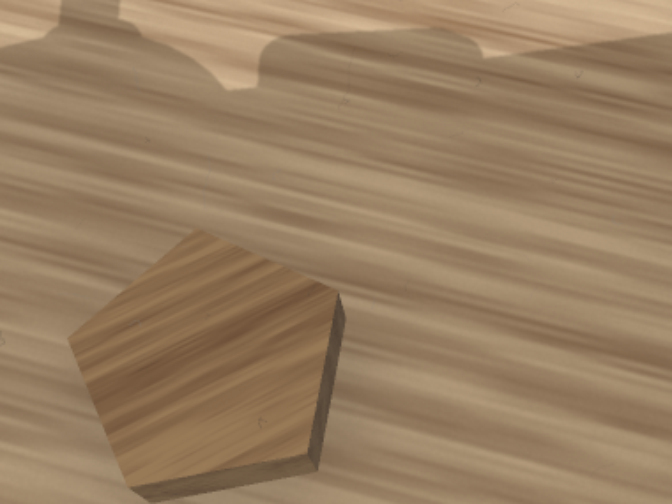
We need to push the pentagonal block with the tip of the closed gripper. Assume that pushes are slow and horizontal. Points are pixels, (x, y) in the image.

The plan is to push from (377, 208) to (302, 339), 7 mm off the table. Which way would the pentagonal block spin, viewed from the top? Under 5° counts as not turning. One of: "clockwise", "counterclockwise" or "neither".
clockwise

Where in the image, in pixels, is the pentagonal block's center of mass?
(216, 367)

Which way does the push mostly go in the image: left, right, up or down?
down
